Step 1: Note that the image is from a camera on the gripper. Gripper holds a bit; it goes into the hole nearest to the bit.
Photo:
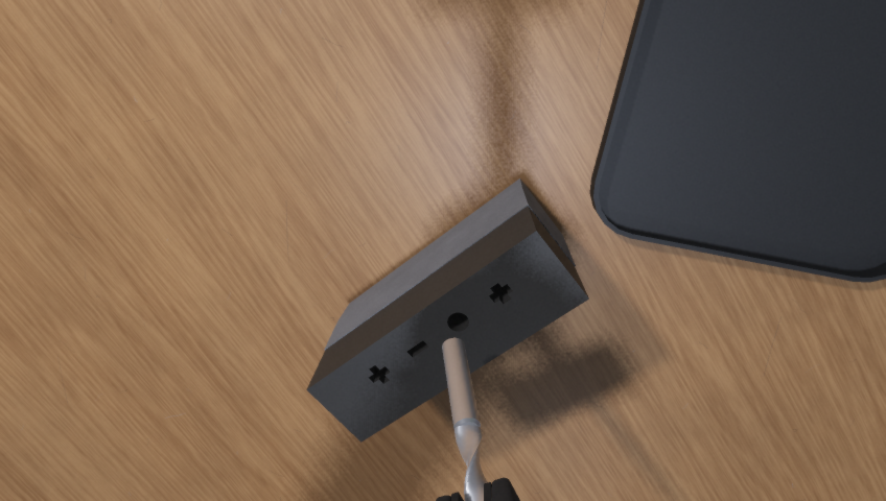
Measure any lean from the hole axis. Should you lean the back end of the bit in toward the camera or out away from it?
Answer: toward
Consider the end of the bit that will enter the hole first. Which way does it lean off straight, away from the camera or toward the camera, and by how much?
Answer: Toward the camera, 12°
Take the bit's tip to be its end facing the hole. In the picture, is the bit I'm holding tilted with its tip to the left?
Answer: Yes
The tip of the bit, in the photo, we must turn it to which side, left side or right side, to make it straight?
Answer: right
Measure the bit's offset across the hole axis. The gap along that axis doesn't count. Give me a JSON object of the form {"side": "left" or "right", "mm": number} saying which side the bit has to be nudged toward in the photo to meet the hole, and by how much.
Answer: {"side": "right", "mm": 2}
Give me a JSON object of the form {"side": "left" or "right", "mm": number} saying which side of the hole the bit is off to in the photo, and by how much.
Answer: {"side": "left", "mm": 2}
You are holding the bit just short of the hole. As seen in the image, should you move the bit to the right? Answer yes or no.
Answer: Yes
